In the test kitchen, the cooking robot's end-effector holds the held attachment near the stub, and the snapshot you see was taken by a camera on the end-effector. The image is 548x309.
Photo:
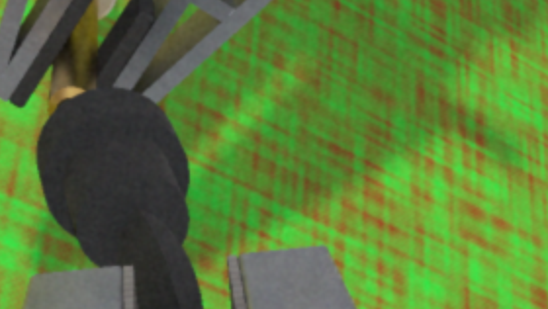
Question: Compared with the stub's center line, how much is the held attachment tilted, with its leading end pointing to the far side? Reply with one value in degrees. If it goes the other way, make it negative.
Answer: -1

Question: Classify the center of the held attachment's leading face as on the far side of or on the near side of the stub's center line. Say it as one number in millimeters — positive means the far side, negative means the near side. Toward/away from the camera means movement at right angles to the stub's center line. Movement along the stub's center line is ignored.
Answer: 1.8

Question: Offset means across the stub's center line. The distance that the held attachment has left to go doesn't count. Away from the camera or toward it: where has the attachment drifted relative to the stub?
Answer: Away from it

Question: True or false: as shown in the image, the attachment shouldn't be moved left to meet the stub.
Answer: False

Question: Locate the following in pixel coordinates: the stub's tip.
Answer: (71, 112)

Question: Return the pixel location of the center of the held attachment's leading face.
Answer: (106, 152)

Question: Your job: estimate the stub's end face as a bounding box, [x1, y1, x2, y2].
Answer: [55, 97, 87, 127]

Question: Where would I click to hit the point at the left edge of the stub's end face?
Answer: (55, 111)

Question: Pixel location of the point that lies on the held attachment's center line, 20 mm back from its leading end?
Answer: (132, 221)

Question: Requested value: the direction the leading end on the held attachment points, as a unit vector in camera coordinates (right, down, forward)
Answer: [-0.27, -0.43, 0.86]

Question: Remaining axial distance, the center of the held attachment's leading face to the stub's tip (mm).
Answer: 8.7 mm

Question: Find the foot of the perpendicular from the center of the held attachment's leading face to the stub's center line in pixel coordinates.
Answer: (70, 137)

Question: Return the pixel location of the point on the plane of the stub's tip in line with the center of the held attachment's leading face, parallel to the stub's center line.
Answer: (107, 127)
